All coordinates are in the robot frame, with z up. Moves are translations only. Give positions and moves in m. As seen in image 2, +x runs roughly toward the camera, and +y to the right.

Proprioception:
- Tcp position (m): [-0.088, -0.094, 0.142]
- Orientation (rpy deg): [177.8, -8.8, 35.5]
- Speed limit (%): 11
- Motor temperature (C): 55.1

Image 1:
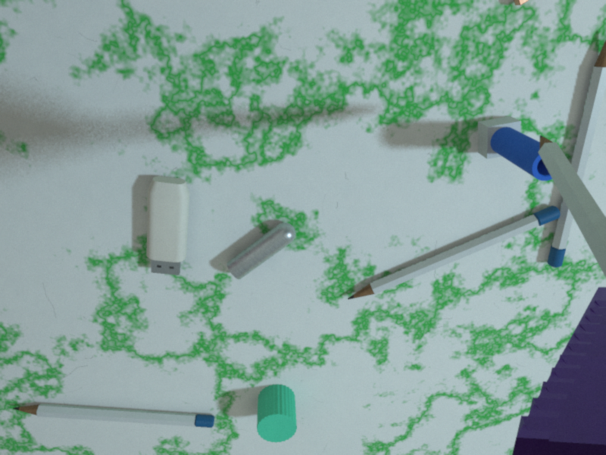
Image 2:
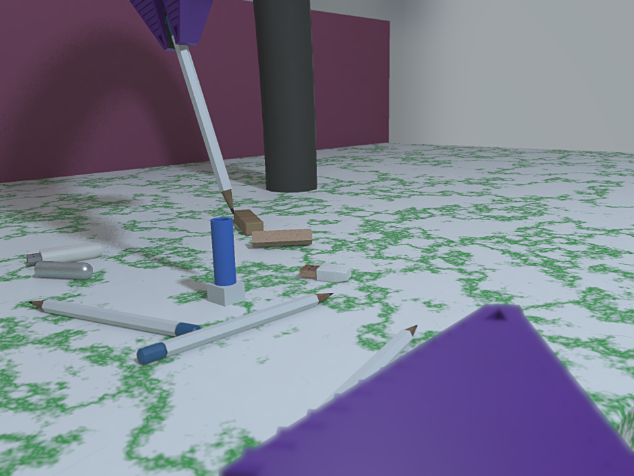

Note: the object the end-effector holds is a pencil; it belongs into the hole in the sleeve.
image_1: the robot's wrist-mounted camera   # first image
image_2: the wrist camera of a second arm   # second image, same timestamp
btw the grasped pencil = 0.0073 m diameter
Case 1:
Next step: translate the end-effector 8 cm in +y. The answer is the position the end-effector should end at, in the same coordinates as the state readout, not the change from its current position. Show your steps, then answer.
Now at [-0.088, -0.094, 0.142]
Move by [0.000, 0.080, 0.000]
x: -0.088 + 0.000 = -0.088
y: -0.094 + 0.080 = -0.014
z: 0.142 + 0.000 = 0.142
So: [-0.088, -0.014, 0.142]
